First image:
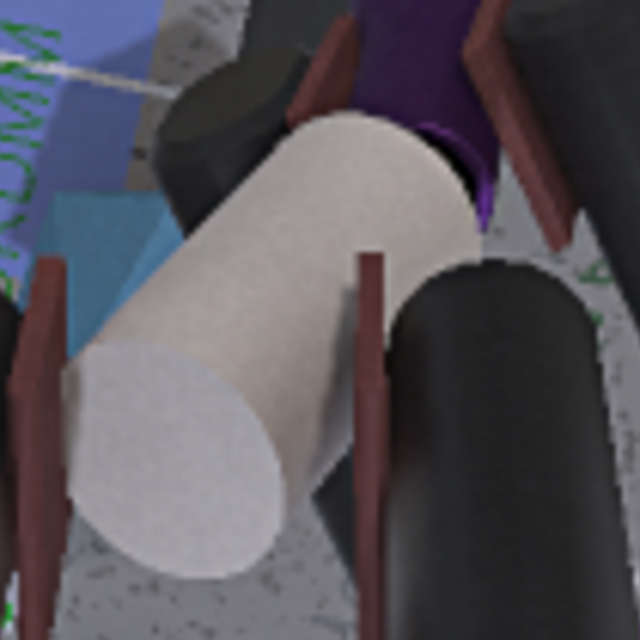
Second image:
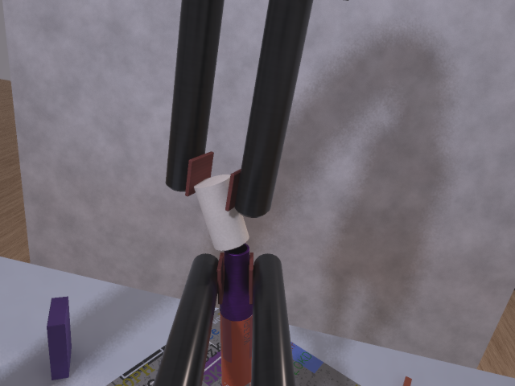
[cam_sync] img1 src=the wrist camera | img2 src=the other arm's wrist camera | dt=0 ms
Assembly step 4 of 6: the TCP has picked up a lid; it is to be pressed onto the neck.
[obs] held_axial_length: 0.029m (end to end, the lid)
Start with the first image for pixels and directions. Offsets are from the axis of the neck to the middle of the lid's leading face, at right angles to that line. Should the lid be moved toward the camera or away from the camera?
toward the camera
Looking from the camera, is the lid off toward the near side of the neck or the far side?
Far side
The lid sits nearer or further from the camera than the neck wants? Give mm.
Further, 0.8 mm.
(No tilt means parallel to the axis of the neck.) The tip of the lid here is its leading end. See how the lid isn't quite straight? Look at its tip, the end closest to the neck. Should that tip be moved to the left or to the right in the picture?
Left
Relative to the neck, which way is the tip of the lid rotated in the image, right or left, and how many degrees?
Right, 18 degrees
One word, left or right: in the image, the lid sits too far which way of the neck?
left
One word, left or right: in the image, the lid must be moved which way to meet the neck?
right
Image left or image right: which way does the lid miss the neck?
Image left
